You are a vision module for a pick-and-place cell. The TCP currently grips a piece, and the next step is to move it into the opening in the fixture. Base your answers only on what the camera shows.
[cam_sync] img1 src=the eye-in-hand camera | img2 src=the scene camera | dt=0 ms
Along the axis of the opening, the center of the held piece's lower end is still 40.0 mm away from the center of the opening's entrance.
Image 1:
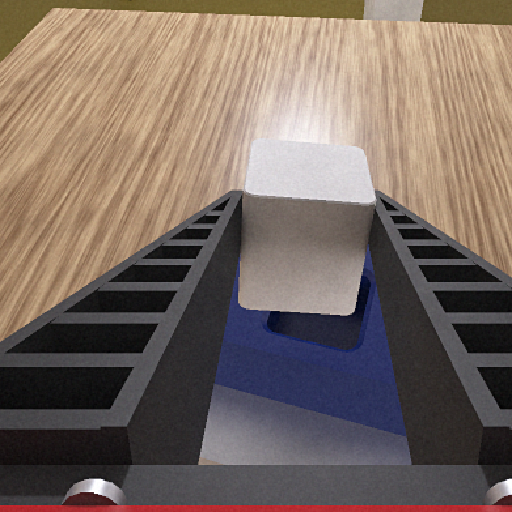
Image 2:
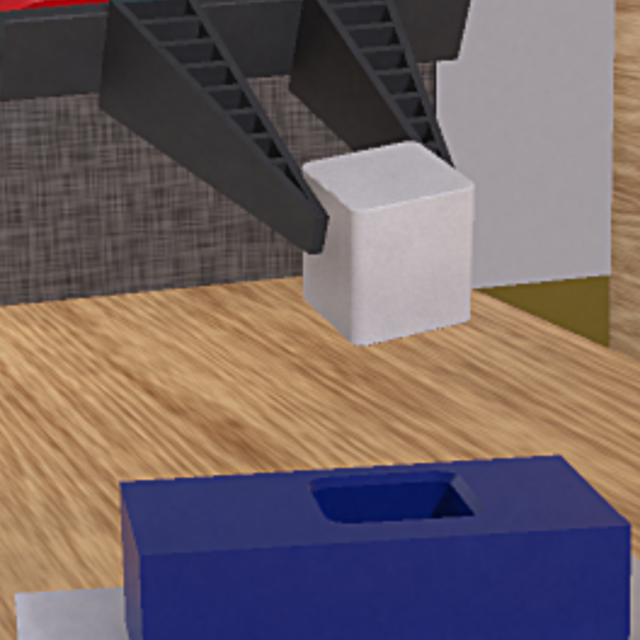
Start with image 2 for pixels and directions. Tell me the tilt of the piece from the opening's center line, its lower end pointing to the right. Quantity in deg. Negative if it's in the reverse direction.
-1
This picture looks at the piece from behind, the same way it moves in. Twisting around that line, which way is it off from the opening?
Counterclockwise.
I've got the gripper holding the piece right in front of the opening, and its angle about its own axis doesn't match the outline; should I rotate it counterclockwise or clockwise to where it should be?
Rotate it 16° clockwise.
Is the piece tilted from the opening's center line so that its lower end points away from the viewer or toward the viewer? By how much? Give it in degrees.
15° away
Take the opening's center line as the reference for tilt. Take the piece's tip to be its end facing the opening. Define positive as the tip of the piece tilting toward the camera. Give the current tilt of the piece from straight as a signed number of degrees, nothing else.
-15
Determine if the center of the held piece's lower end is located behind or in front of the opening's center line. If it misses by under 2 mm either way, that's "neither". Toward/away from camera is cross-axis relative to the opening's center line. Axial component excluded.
behind
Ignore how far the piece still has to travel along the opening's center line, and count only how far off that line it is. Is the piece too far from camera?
Yes
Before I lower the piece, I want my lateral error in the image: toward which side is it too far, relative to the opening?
The left.
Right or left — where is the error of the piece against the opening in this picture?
Left
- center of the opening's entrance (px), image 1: (320, 299)
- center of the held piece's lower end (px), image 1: (297, 275)
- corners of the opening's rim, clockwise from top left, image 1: (290, 255), (373, 274), (355, 349), (263, 326)
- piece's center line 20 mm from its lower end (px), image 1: (303, 215)
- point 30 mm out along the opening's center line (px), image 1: (322, 245)
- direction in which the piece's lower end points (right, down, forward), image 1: [-0.10, 0.85, 0.51]
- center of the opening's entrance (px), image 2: (394, 496)
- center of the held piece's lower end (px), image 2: (385, 308)
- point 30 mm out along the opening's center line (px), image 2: (392, 370)
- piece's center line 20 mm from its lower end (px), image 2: (386, 231)
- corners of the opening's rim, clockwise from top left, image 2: (312, 480), (448, 472), (480, 513), (336, 521)
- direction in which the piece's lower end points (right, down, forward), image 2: [0.08, 0.87, 0.49]
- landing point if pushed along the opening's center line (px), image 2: (386, 470)
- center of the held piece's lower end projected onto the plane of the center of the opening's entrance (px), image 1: (298, 347)
